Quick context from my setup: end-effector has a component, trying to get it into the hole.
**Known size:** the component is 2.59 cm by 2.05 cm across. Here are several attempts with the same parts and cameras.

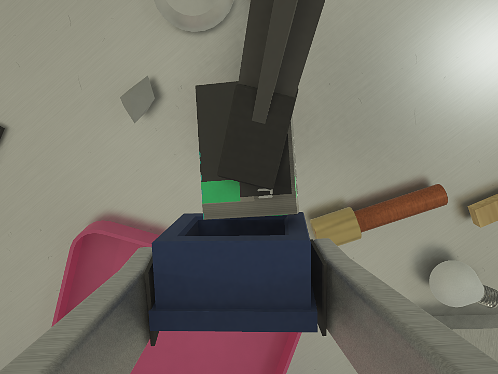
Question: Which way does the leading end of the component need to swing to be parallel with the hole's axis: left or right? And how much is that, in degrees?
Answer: 2° left

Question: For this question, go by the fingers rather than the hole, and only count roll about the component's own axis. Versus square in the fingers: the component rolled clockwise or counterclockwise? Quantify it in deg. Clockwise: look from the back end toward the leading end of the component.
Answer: 1° counterclockwise

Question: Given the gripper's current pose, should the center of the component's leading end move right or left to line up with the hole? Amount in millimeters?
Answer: 5 mm left

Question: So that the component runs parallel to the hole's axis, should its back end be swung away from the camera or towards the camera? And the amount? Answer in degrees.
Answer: 11° towards

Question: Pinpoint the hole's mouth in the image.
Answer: (237, 224)

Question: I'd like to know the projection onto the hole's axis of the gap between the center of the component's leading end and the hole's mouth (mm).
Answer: 3

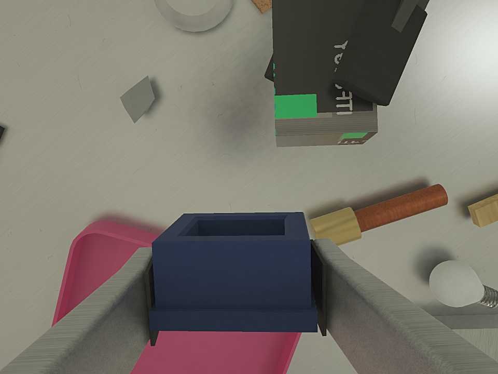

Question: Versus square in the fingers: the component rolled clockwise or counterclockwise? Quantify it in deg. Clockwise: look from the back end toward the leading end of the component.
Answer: 30° clockwise

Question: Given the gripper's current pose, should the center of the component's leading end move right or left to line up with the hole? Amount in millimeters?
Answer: 25 mm left

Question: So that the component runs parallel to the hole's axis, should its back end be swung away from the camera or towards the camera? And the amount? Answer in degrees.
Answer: 11° towards

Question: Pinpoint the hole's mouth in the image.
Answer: (237, 224)

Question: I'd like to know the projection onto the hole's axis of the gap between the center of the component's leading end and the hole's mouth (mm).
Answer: 24

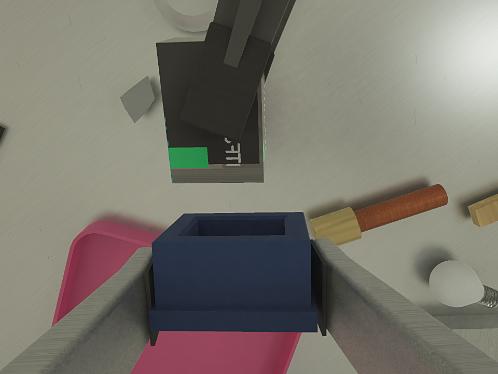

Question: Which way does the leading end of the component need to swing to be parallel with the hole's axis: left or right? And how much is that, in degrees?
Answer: 1° left

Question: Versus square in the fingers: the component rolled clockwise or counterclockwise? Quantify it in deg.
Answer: 0°

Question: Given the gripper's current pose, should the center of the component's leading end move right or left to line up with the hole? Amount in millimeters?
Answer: 4 mm right

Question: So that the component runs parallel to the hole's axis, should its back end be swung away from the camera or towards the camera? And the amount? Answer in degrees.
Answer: 14° away

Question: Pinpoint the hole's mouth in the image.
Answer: (237, 224)

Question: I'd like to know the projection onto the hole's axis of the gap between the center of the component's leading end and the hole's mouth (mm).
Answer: 16

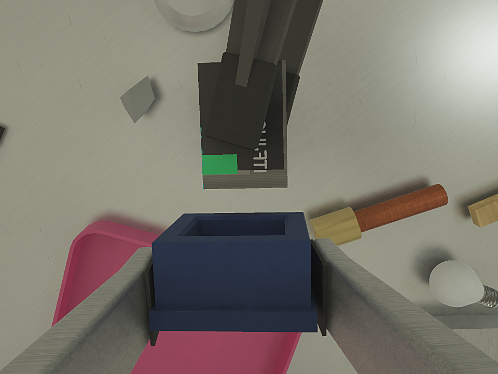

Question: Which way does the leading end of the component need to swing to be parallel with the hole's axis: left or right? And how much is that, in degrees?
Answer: 0°

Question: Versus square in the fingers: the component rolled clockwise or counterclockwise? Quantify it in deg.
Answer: 15° counterclockwise

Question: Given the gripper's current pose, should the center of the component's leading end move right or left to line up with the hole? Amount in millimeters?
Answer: 4 mm left

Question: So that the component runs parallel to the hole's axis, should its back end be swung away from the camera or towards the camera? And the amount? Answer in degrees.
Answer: 0°

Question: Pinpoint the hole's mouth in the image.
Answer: (237, 224)

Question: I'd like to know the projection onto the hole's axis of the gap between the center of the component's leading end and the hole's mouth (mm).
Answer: 10

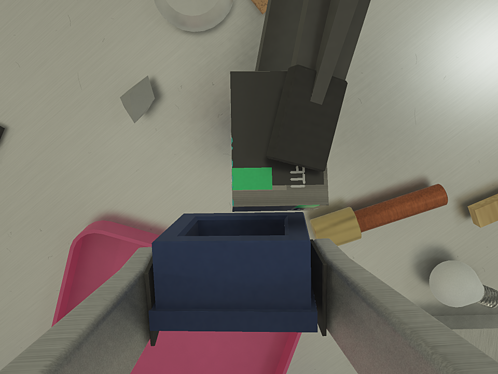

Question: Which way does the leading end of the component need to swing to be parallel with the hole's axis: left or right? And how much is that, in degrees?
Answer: 0°

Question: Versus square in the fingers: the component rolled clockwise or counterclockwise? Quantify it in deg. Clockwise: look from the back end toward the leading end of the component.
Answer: 15° clockwise

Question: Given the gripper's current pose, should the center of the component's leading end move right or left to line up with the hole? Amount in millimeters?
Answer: 12 mm left

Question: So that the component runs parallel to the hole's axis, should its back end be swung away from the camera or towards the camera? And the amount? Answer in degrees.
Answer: 15° towards

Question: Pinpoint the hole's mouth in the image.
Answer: (237, 224)

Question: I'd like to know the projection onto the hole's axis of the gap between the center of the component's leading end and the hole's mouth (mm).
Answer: 5

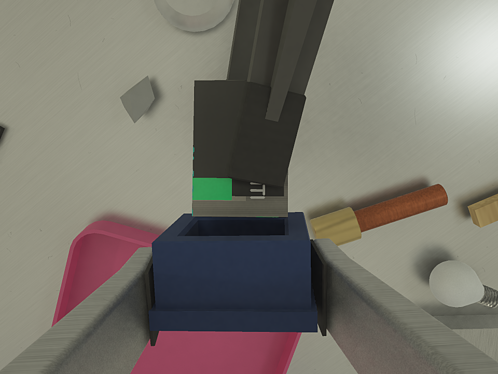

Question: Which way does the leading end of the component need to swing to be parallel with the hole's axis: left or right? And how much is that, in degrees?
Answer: 2° right

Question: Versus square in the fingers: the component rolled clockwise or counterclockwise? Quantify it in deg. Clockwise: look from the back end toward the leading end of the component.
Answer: 15° clockwise

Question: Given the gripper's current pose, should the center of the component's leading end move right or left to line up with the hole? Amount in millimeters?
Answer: 2 mm left

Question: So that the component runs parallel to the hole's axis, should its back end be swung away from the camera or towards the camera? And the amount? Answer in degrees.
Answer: 13° towards

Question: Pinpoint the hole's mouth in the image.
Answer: (237, 224)

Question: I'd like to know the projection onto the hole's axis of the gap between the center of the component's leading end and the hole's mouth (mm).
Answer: 3

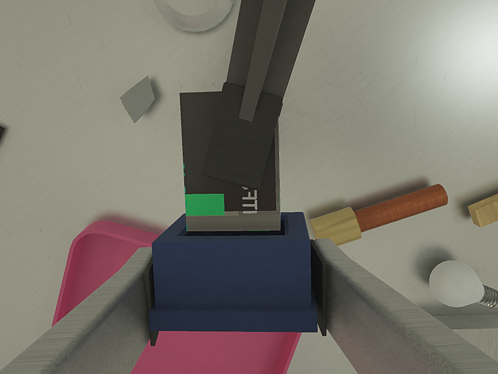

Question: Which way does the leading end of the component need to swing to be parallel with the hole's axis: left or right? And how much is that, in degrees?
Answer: 0°

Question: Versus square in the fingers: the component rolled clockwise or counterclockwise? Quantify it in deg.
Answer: 0°

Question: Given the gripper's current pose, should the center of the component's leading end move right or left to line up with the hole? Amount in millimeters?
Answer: 0 mm

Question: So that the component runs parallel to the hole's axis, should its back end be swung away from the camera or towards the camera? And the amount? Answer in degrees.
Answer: 0°

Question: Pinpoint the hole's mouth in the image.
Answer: (237, 224)

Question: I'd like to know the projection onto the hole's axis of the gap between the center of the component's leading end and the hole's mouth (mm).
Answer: 1

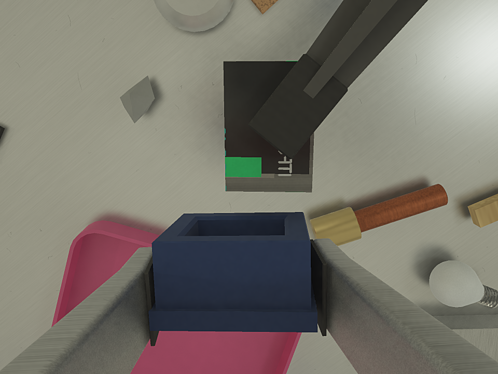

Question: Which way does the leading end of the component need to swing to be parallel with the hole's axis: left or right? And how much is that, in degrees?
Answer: 2° right

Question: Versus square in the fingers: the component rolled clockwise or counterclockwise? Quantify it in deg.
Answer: 0°

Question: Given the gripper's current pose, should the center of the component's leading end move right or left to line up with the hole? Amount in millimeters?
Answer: 10 mm left

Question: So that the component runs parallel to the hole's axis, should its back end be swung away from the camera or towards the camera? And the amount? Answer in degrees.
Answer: 6° away

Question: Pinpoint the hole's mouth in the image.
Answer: (237, 224)

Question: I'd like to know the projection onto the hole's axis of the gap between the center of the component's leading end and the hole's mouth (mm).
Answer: 10
